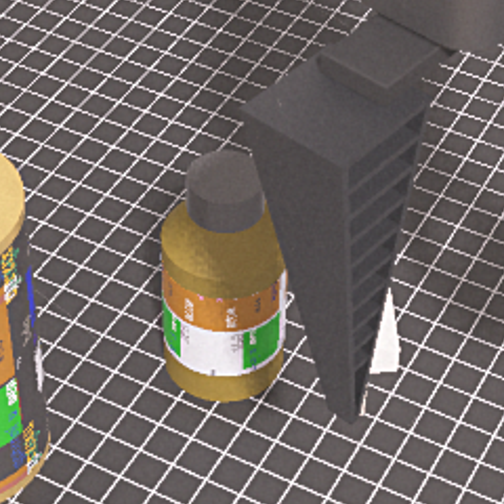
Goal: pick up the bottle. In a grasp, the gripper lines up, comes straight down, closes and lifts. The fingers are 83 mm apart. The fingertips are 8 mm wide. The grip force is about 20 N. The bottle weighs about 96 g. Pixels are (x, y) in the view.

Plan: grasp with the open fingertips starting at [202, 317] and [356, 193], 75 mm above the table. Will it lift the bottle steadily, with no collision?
No.
